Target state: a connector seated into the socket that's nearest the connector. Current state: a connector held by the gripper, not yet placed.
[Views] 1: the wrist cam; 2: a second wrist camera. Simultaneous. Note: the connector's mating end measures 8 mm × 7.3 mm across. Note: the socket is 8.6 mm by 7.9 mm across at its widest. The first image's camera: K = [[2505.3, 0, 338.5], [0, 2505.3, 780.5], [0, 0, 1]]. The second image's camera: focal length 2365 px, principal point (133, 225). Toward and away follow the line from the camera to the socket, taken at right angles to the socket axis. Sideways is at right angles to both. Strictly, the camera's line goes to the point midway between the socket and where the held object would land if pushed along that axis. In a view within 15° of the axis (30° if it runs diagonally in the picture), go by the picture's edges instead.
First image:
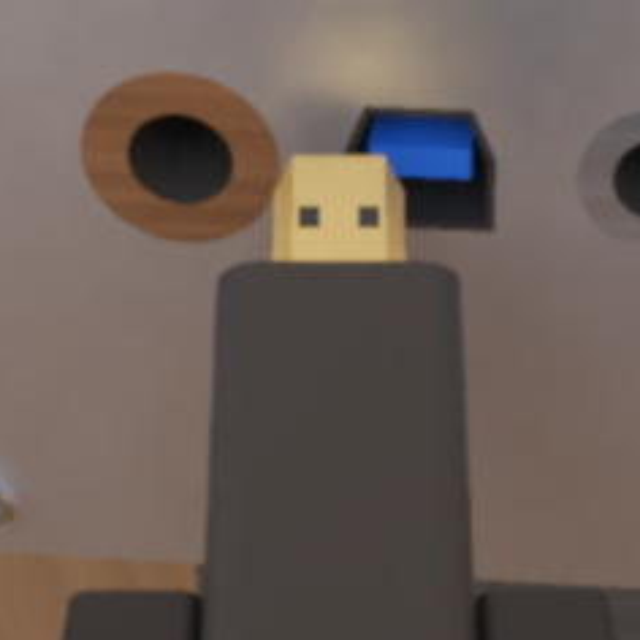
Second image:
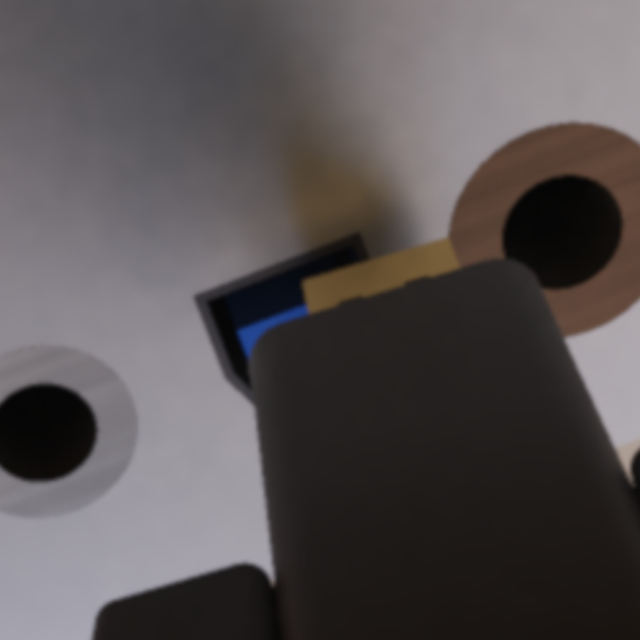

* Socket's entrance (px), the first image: (419, 169)
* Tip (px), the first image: (338, 198)
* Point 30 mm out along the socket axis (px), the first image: (371, 491)
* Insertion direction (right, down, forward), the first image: [0.11, -0.75, 0.65]
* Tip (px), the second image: (394, 318)
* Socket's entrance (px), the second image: (301, 332)
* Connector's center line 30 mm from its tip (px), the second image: (467, 577)
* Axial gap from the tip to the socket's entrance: 2.9 mm
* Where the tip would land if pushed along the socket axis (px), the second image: (381, 296)
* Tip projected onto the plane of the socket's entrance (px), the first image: (343, 170)
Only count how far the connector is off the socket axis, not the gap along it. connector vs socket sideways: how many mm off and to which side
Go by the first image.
4.7 mm, left
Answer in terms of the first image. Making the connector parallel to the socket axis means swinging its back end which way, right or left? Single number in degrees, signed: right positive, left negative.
-7
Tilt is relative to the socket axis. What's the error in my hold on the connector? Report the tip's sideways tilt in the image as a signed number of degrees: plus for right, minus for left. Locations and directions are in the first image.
-7°
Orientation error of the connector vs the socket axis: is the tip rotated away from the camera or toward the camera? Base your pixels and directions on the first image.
Toward
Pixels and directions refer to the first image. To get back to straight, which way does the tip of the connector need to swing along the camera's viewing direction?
Away from the camera
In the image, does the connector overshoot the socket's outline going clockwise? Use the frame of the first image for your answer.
Yes.
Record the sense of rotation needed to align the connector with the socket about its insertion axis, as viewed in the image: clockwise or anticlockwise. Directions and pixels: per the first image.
anticlockwise
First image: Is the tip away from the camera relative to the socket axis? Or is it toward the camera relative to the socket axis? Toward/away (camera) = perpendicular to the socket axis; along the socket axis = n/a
Away
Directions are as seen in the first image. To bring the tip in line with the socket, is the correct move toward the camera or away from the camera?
Toward
